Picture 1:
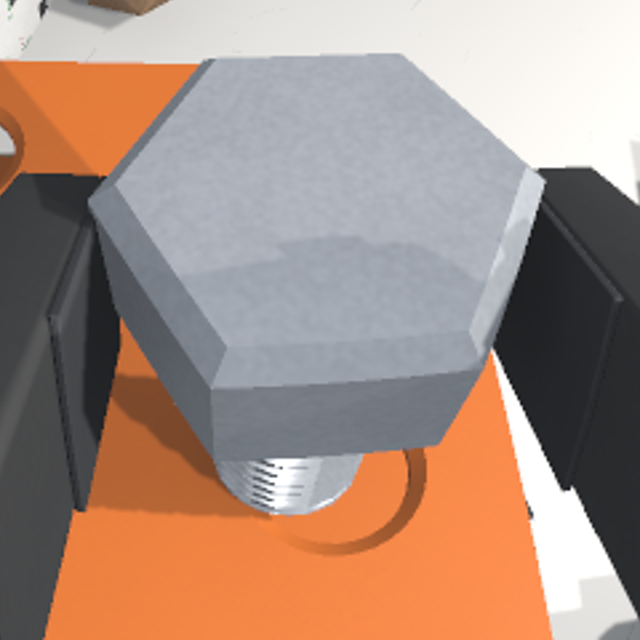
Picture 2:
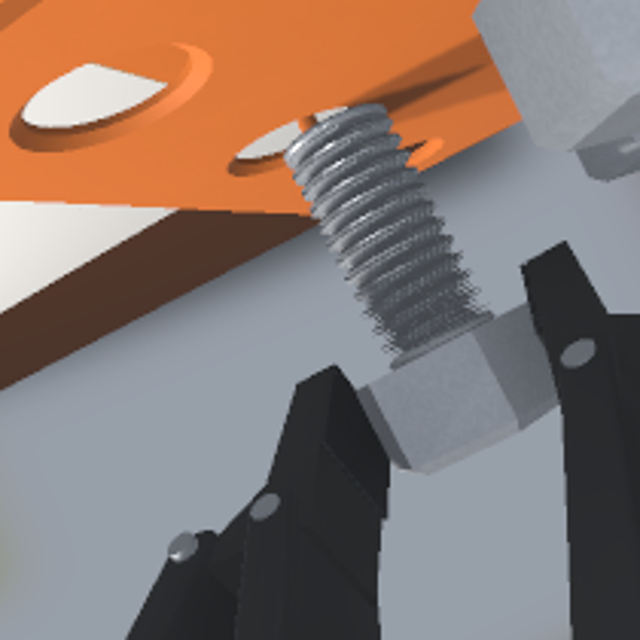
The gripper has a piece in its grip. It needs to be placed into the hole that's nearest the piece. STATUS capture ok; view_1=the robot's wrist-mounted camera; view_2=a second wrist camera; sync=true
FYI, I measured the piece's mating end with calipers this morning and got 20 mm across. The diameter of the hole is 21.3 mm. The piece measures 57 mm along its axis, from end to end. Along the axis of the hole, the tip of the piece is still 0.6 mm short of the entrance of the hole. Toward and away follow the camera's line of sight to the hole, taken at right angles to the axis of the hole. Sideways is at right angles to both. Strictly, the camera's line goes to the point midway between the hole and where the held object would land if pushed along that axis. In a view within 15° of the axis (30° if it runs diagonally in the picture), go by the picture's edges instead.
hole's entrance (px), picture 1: (333, 465)
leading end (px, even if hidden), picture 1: (286, 448)
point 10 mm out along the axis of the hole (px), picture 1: (346, 439)
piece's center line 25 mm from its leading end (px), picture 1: (299, 368)
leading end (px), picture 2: (333, 131)
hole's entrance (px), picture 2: (296, 142)
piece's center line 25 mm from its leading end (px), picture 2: (400, 261)
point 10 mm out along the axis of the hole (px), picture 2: (319, 195)
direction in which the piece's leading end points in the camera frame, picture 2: [-0.46, -0.88, 0.15]
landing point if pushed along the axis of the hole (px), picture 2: (332, 128)
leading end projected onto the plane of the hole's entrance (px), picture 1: (285, 450)
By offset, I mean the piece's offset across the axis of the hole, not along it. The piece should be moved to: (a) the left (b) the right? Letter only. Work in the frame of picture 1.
b
